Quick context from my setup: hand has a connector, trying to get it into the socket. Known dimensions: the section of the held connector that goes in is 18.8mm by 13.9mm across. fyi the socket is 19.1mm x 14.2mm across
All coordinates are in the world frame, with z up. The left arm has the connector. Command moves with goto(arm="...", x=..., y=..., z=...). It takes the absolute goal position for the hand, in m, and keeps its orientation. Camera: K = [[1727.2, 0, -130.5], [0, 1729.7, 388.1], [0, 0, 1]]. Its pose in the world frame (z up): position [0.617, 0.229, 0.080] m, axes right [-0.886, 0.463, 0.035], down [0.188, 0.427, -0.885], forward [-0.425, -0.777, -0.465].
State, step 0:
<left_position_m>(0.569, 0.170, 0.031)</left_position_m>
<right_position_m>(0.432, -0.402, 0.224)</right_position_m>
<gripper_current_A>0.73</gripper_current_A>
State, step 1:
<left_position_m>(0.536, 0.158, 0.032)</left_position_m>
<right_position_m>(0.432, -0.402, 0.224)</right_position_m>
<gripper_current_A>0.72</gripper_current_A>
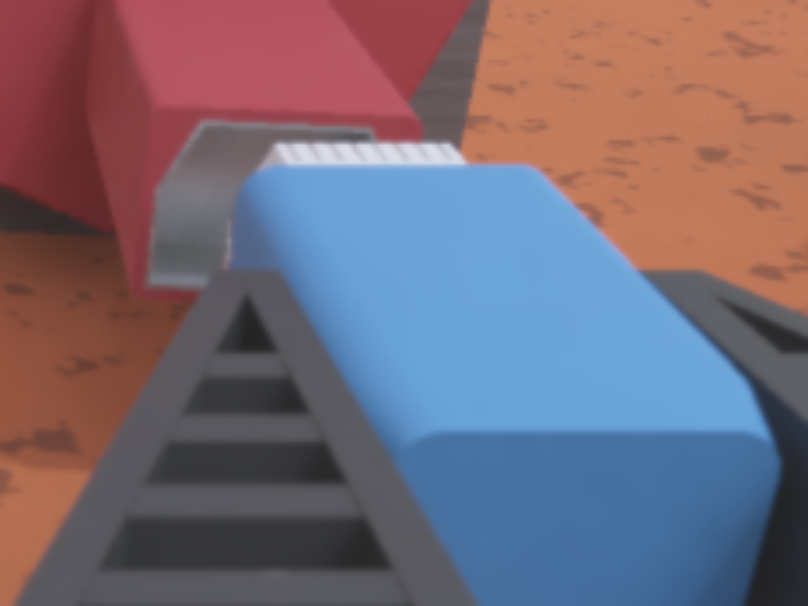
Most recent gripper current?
0.72 A

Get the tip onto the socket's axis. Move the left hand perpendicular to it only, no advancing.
goto(arm="left", x=0.539, y=0.156, z=0.029)

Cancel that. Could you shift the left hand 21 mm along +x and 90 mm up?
goto(arm="left", x=0.557, y=0.158, z=0.122)
